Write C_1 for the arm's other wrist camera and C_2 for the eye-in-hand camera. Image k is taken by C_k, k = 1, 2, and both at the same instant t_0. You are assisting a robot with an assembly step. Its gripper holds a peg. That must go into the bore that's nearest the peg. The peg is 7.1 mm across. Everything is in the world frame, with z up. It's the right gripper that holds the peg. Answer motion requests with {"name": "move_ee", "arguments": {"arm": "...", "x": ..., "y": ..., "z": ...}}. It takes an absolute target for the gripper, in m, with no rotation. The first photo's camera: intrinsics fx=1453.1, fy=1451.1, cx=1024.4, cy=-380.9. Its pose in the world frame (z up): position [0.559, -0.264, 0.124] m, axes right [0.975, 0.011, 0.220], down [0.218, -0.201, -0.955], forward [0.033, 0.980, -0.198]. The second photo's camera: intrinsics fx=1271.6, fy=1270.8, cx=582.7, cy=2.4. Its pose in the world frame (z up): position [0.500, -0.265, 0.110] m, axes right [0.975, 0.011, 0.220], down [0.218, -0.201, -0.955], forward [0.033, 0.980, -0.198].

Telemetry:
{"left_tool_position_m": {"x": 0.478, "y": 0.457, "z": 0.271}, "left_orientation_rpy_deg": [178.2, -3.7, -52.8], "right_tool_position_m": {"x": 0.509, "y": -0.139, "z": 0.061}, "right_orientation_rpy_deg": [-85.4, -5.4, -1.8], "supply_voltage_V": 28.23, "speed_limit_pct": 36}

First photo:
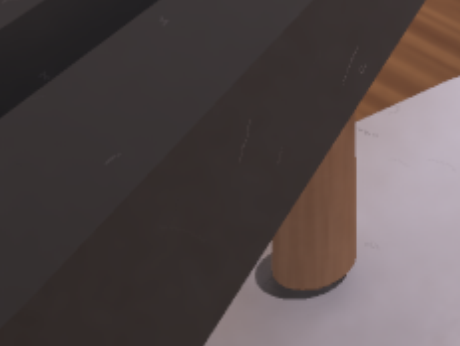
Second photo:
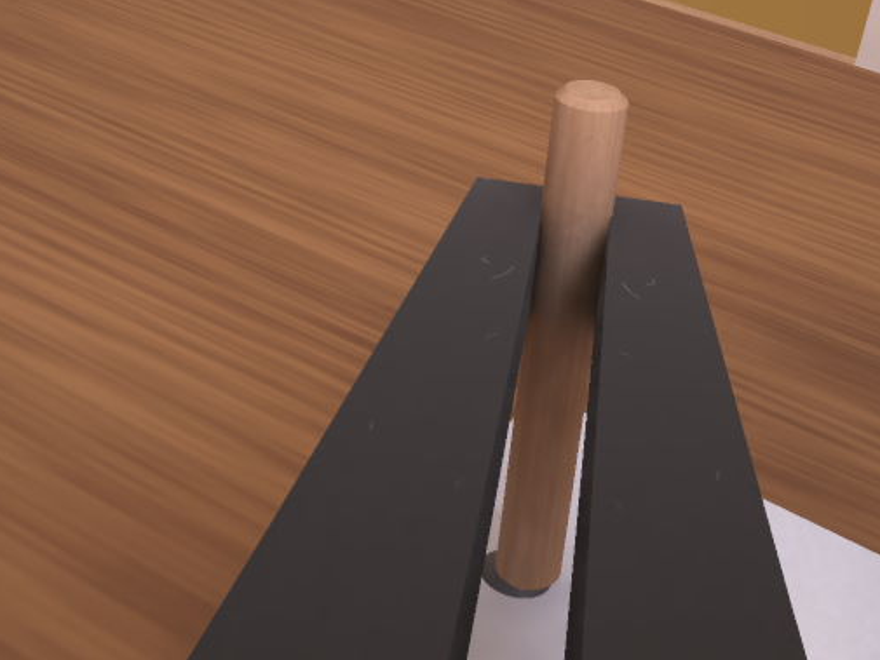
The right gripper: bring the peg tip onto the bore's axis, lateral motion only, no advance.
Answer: {"name": "move_ee", "arguments": {"arm": "right", "x": 0.508, "y": -0.139, "z": 0.061}}
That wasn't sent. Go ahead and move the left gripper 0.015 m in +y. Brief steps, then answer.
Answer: Now at {"x": 0.478, "y": 0.457, "z": 0.271}
Move by {"x": 0.000, "y": 0.015, "z": 0.000}
x: 0.478 + 0.000 = 0.478
y: 0.457 + 0.015 = 0.472
z: 0.271 + 0.000 = 0.271
Final answer: {"name": "move_ee", "arguments": {"arm": "left", "x": 0.478, "y": 0.472, "z": 0.271}}
